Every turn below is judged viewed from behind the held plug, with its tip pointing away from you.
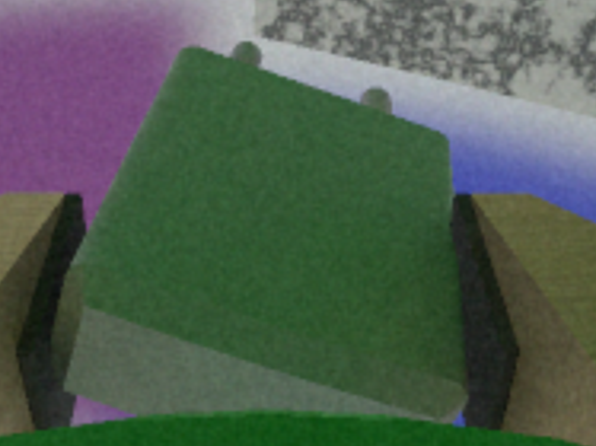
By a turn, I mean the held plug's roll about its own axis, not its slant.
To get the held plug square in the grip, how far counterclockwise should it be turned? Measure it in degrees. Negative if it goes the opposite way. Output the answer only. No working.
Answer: 18
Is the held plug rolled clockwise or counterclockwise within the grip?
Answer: clockwise
